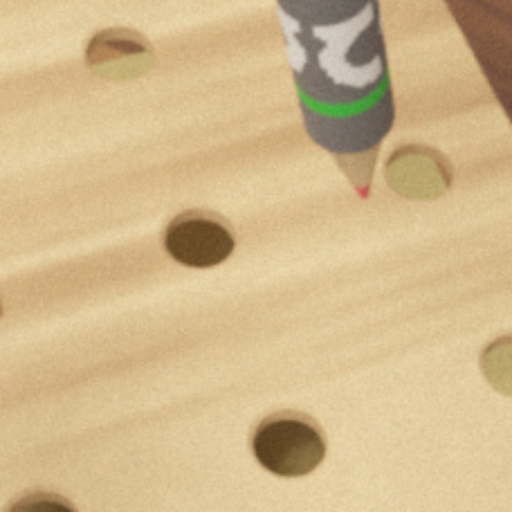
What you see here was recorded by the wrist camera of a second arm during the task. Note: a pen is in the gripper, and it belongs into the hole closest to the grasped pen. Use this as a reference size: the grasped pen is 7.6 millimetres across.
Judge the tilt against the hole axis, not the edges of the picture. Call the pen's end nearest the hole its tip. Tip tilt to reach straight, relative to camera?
5° toward the camera.
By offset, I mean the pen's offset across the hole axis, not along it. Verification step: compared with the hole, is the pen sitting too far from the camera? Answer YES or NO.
YES
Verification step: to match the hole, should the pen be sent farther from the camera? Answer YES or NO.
NO
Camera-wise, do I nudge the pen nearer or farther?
nearer
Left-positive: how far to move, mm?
3.2 mm
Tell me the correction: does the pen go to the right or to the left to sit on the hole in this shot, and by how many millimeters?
To the left, 3.2 millimeters
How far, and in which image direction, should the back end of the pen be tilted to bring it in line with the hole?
10° to the right
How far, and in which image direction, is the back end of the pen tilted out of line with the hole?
10° to the left
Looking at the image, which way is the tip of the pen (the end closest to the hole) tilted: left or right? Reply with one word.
right
